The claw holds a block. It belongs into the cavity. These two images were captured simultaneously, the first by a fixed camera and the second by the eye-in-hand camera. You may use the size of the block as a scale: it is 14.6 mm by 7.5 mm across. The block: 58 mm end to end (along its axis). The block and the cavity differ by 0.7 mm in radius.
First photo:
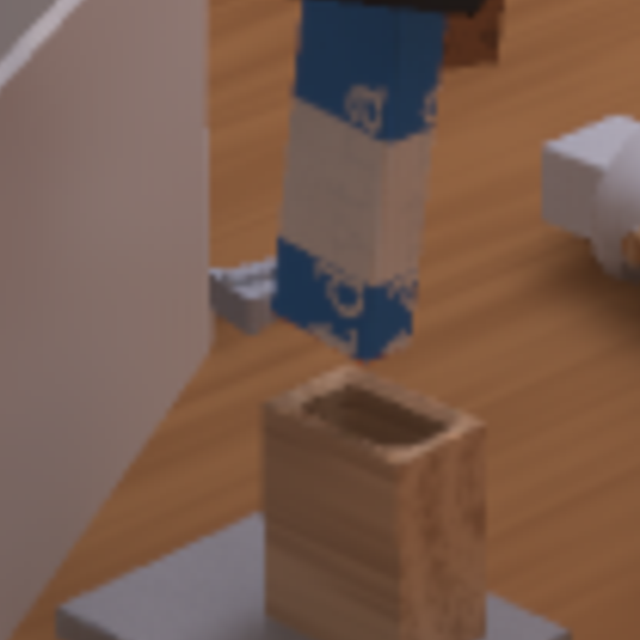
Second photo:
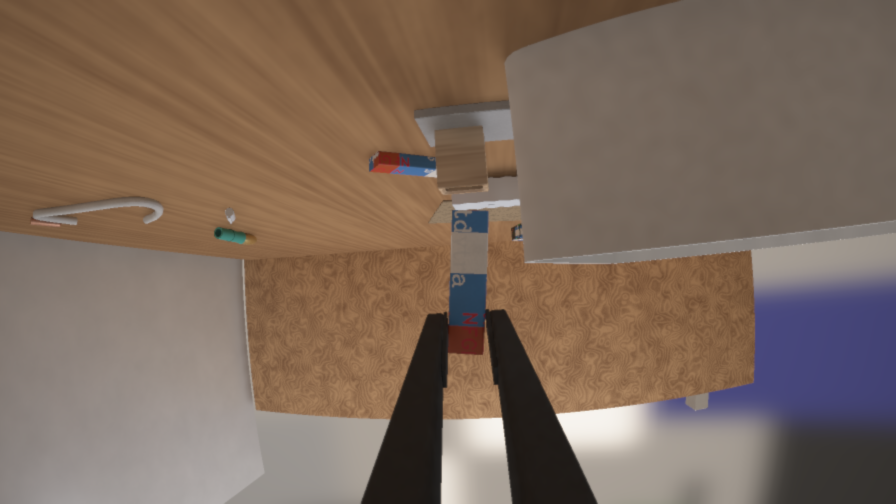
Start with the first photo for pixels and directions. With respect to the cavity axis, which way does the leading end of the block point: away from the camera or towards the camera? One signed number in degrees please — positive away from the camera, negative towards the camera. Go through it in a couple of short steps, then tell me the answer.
If it were straight, the block would be seen about 65° from end-on
It's seen about 63° from end-on
Its rear end leans 65 - 63 = 2° towards the camera, so its leading end points away from the camera
Answer: +2

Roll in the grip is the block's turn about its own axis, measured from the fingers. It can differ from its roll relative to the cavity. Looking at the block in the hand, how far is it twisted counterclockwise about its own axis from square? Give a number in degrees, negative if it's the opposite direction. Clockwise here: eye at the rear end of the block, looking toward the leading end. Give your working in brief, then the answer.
Across its leading end, its midline runs from (291, 301) to (389, 354)
Square in the fingers, that would run from (297, 299) to (383, 356)
So it's rolled about 6° counterclockwise
Answer: +6

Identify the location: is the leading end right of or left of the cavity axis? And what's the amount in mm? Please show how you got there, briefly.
Leading end at (340, 327), cavity at (373, 410)
Gap along the axis ≈ 9.7 mm
Pushed straight in, it lands at (340, 411)
Its miss has a component of 32.3 px left
Scale that way ≈ 9.45 px/mm
Offset = 32.3 / 9.45 = 3.4 mm
Answer: 3.4 mm left

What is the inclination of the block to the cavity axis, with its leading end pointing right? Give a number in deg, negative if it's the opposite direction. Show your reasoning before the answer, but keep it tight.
Leading end at (340, 327)
30 mm back along its center line: (367, 69)
If it were straight, that would be at (337, 63)
The difference has a component of 29.9 px right
At about 9.67 px/mm, that's 29.9 / 9.67 = 3.1 mm
Its rear end leans asin(3.1 / 30) = 6° that way, so its leading end points left
Answer: -6
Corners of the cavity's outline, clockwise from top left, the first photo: (290, 400), (349, 374), (456, 420), (397, 448)
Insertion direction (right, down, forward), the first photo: [0.00, 0.97, 0.25]
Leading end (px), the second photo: (470, 211)
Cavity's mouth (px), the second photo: (464, 189)
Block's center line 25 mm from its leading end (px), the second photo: (468, 272)
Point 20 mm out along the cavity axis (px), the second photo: (467, 237)
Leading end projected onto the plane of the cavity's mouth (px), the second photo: (469, 188)

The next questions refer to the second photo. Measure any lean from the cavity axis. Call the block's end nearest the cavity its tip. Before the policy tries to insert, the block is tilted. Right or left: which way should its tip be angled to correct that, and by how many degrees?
Left, 5 degrees
